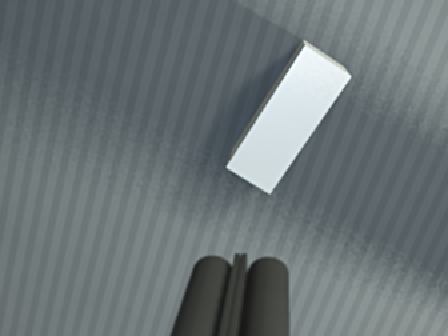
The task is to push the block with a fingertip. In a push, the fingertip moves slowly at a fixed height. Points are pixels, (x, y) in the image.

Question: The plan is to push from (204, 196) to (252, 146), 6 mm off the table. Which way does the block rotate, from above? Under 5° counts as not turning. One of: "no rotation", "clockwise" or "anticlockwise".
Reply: no rotation
